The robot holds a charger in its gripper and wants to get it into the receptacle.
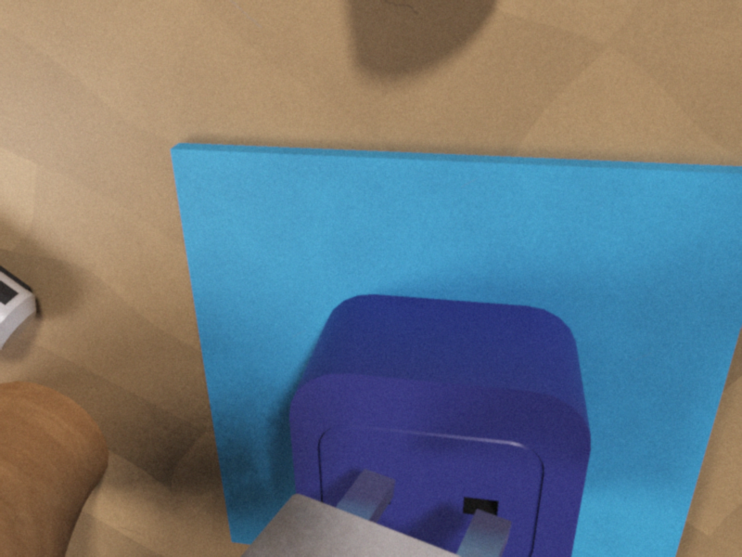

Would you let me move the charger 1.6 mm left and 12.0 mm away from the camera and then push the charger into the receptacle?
No. Tilt the charger's rear end 15 deg right and 6 deg away from the camera, pivoting on its tip. Twist it 4 deg counterclockwise, as seen from its rear end. Then make that move, and slide it straight in.

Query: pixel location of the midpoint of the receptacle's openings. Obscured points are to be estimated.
(426, 500)

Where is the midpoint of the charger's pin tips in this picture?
(434, 501)

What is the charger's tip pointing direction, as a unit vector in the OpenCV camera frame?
[0.41, -0.32, 0.85]

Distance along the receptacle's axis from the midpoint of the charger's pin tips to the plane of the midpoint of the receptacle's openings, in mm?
11.2 mm

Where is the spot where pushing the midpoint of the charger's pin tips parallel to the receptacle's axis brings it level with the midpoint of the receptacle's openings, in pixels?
(440, 458)

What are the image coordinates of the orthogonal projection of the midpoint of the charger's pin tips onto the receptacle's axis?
(420, 544)
